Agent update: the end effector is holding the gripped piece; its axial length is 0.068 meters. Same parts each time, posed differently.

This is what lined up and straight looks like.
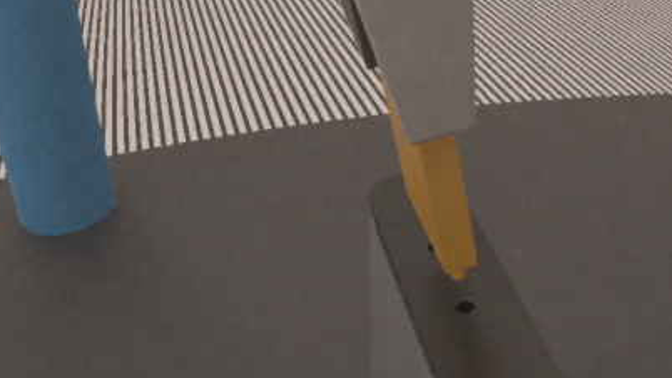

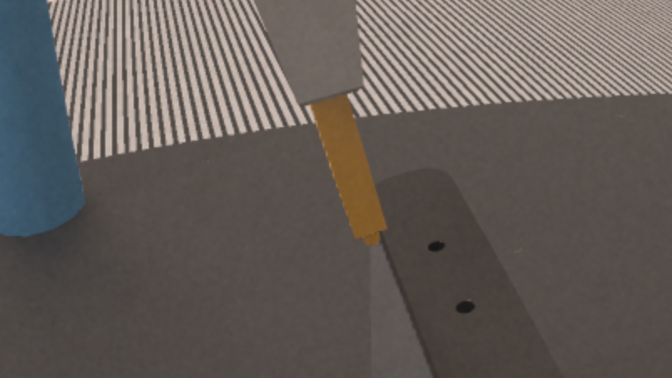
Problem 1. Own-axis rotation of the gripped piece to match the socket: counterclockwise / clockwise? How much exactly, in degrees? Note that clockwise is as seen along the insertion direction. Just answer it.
0°
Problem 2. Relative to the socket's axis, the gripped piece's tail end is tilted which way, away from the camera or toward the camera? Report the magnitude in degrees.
0°
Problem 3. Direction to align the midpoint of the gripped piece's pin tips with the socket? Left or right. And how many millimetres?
21 mm right
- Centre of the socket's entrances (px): x=450, y=274
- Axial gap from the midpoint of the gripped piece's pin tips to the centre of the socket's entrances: 21 mm

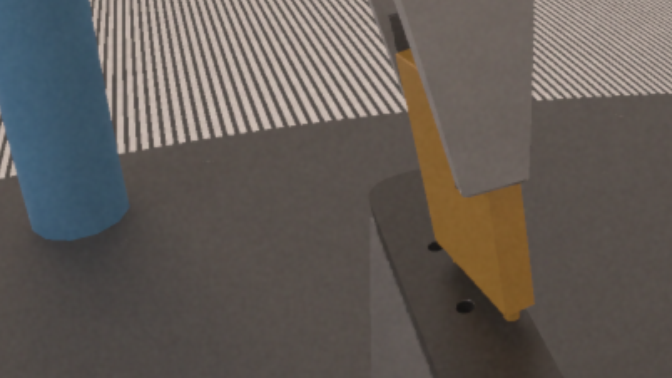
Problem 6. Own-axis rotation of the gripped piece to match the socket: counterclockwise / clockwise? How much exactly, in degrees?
11° clockwise
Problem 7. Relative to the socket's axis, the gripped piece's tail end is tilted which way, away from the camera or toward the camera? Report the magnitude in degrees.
0°
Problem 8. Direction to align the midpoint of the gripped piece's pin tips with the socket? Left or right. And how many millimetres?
9 mm left
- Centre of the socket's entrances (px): x=450, y=274
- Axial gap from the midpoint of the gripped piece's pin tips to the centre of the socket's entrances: 0 mm

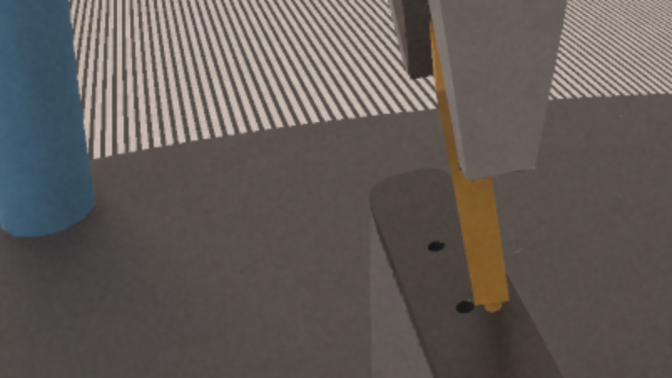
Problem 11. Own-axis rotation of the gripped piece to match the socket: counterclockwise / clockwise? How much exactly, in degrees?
13° counterclockwise
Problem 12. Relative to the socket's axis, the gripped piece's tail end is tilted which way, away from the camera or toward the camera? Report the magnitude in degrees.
0°
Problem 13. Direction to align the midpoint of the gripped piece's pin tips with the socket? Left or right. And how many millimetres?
11 mm left
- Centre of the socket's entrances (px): x=450, y=274
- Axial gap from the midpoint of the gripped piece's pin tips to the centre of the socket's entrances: 7 mm

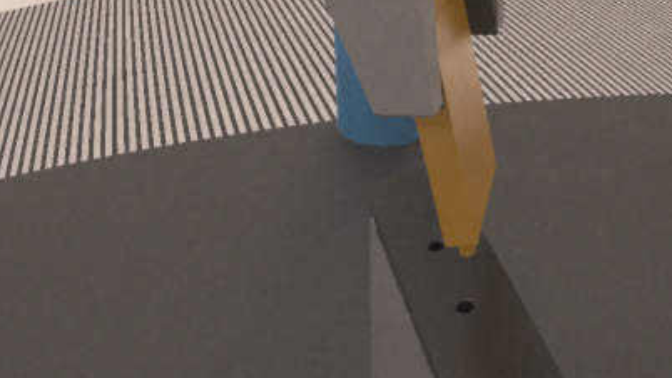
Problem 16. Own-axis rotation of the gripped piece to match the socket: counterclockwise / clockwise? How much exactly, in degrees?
25° counterclockwise
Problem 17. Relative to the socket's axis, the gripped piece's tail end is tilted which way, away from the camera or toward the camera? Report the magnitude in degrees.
2° away
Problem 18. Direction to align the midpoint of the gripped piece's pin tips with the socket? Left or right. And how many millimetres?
10 mm left
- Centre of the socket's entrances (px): x=450, y=274
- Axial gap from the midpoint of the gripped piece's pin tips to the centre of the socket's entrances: 12 mm

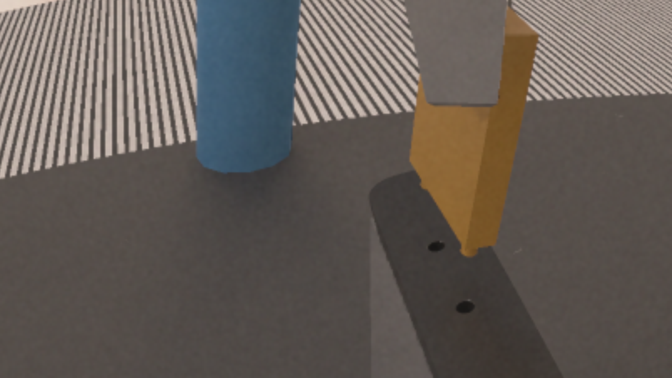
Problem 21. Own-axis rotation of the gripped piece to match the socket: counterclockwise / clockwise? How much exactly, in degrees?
6° clockwise
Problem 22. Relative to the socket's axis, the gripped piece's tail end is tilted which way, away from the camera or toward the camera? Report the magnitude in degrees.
4° toward
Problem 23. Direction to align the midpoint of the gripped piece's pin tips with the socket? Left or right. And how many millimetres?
2 mm left
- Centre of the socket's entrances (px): x=450, y=274
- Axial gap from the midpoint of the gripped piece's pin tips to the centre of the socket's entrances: 18 mm

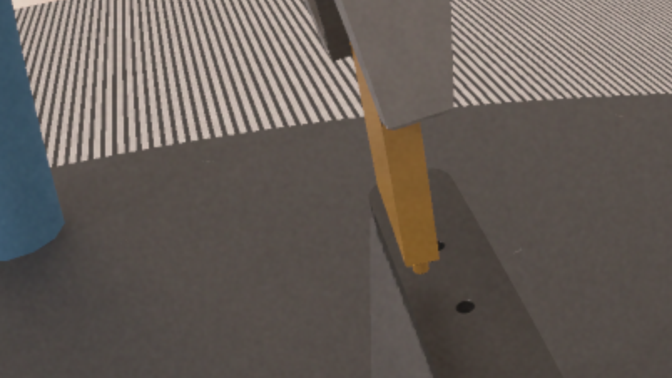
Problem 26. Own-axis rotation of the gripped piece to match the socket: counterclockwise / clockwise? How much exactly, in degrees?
2° counterclockwise
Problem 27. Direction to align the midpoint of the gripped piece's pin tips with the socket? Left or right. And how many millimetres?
9 mm right
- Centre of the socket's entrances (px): x=450, y=274
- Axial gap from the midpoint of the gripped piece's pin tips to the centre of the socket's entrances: 17 mm

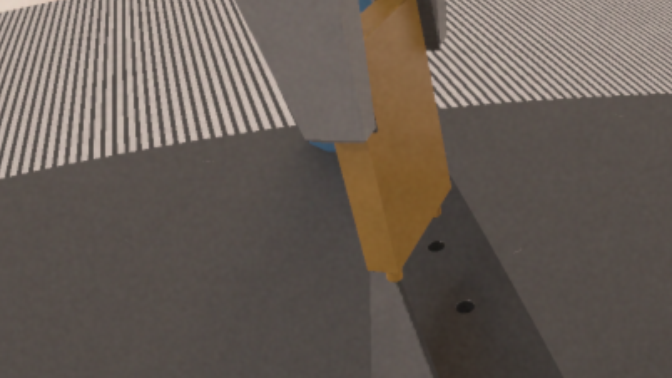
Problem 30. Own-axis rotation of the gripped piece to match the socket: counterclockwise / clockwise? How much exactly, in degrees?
35° counterclockwise
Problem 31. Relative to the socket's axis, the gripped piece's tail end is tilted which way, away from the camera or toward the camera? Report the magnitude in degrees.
2° away
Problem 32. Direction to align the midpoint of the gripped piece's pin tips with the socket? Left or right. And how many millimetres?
8 mm right
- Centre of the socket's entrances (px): x=450, y=274
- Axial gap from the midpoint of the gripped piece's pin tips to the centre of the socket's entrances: 14 mm
